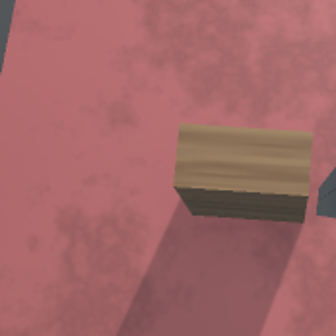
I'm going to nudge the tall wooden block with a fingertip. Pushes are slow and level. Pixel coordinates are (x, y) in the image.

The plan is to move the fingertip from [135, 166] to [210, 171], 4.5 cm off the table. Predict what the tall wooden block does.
It slides along with almost no turn.
